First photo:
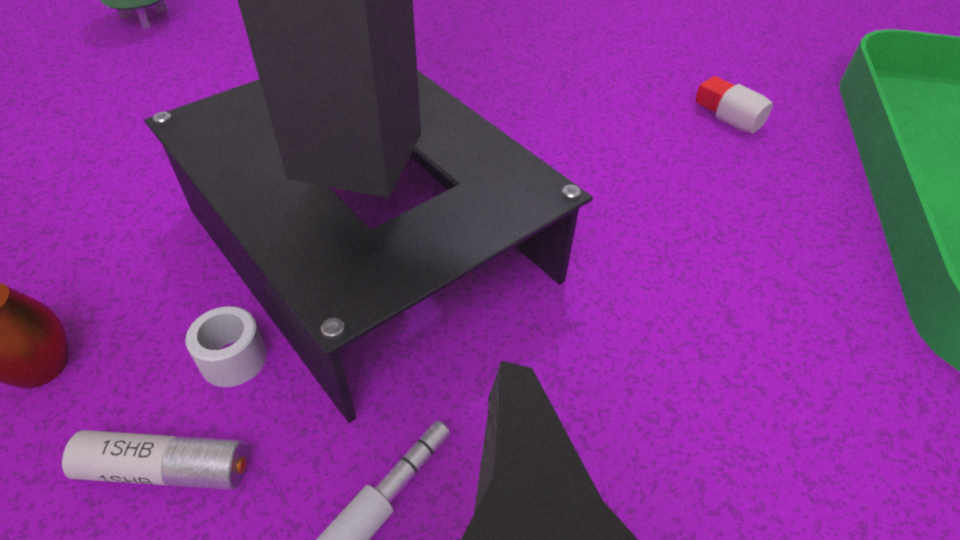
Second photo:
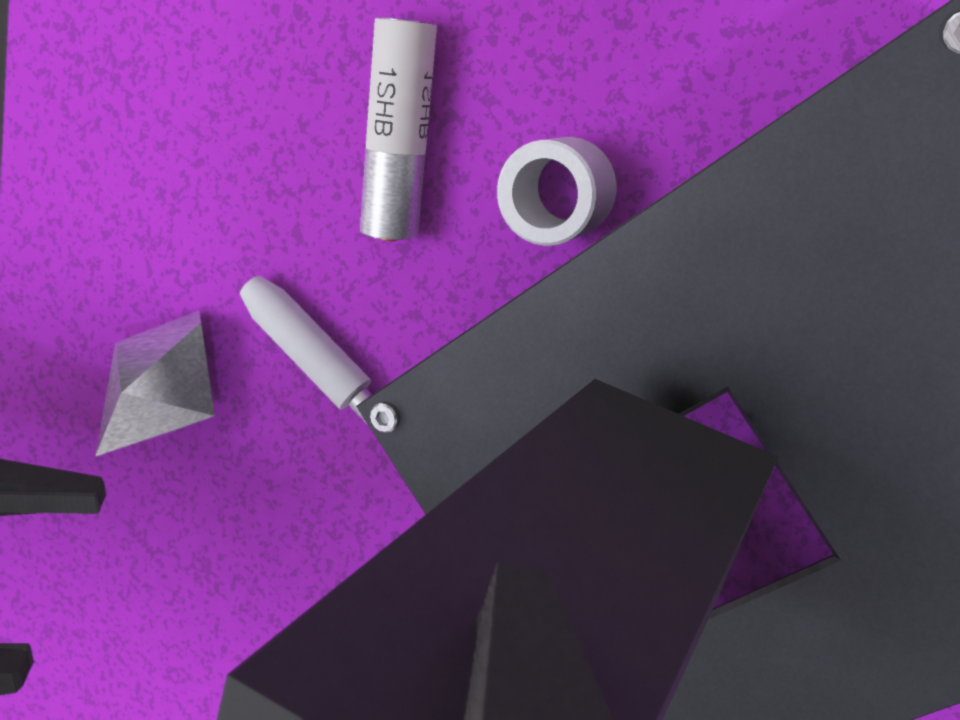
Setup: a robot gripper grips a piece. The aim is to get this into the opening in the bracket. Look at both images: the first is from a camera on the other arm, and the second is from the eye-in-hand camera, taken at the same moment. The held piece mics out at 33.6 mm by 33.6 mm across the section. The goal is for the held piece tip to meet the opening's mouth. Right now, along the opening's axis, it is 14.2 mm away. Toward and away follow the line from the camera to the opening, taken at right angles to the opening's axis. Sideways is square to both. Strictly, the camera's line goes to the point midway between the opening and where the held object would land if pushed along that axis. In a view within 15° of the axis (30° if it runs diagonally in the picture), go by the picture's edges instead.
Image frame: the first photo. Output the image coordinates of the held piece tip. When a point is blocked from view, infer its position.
(357, 155)
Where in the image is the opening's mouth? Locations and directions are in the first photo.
(386, 177)
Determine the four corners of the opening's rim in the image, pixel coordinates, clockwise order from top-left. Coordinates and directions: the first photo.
(316, 171), (399, 135), (456, 183), (370, 226)
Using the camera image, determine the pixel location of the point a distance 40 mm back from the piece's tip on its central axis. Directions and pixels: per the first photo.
(338, 41)
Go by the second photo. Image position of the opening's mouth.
(697, 516)
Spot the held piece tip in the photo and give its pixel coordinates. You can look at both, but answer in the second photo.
(651, 499)
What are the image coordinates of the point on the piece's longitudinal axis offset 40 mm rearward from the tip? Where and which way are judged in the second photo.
(580, 597)
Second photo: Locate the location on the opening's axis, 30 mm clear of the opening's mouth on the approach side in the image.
(660, 584)
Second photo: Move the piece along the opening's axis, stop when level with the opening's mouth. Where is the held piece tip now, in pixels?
(669, 473)
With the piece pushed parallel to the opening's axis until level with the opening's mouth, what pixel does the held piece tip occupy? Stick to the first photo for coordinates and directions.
(362, 188)
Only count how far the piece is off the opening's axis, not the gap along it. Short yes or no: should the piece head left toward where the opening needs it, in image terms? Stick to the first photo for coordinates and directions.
No
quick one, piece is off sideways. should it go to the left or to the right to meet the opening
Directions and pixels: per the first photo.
to the right
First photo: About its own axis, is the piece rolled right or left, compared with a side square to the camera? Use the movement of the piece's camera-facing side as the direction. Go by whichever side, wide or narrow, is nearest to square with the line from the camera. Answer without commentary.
left
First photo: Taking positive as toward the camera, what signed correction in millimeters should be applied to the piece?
-4.5 mm
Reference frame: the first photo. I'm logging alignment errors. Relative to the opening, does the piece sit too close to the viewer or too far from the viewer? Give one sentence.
It sits too close to the viewer.
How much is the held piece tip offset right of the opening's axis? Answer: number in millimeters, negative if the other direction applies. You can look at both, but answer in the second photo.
-8.5
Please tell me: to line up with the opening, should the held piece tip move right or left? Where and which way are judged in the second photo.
right
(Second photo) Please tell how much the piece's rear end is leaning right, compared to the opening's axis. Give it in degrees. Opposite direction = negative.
-1
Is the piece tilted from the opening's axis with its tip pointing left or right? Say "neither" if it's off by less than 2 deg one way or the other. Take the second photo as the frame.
neither
